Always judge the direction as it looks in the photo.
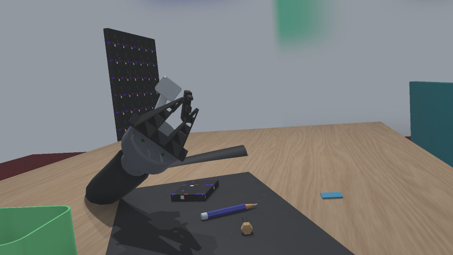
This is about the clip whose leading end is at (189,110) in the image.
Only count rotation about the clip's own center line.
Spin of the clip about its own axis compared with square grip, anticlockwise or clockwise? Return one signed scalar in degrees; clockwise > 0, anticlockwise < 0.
-30

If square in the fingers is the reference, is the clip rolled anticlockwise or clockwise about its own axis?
anticlockwise
